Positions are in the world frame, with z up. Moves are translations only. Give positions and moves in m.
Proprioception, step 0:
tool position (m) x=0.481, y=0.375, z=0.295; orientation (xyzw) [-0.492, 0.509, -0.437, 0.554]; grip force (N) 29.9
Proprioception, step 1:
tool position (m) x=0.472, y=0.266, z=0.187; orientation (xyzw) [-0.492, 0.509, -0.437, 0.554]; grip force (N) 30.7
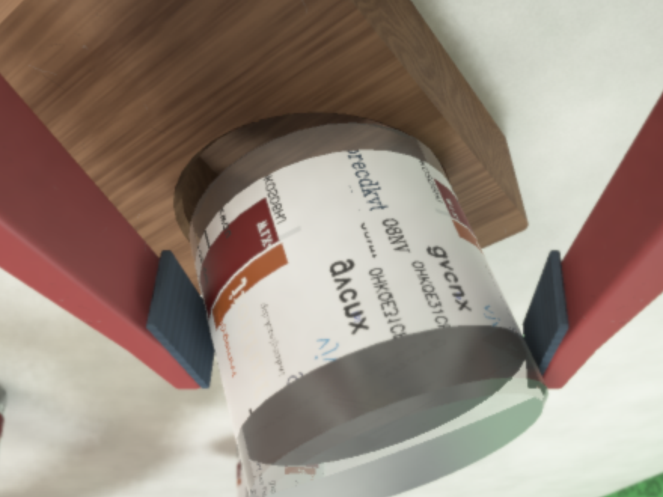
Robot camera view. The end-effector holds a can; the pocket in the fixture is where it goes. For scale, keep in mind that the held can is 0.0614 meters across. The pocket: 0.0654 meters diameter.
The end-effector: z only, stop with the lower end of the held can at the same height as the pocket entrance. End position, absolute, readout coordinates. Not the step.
x=0.472, y=0.266, z=0.180
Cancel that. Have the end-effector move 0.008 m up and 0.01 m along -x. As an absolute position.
x=0.462, y=0.266, z=0.195
